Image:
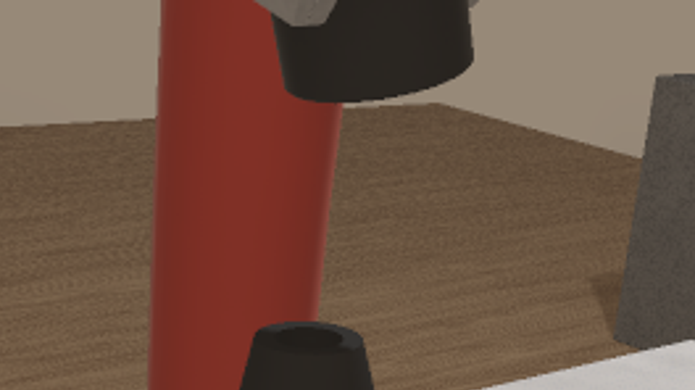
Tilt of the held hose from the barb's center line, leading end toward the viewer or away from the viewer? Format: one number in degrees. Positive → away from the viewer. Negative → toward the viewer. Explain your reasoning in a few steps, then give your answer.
If it were straight, the held hose would be seen about 82° from end-on
It's seen about 76° from end-on
Its back end leans 82 - 76 = 6° toward the viewer, so its leading end points away from the viewer
=> 6
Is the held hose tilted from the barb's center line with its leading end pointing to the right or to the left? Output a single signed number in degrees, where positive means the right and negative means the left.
11
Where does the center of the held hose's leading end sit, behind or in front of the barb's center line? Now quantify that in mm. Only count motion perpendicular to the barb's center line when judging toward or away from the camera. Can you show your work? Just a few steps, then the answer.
Leading end at (379, 73), barb at (308, 337)
Gap along the axis ≈ 20.8 mm
Pushed straight on, it lands at (369, 309)
Its miss has a component of 31.1 px away from the viewer
Scale that way ≈ 3.26 px/mm
Offset = 31.1 / 3.26 = 9.5 mm
=> behind, 9.5 mm
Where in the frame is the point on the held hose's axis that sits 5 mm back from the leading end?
(370, 13)
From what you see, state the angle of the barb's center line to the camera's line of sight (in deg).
73 deg
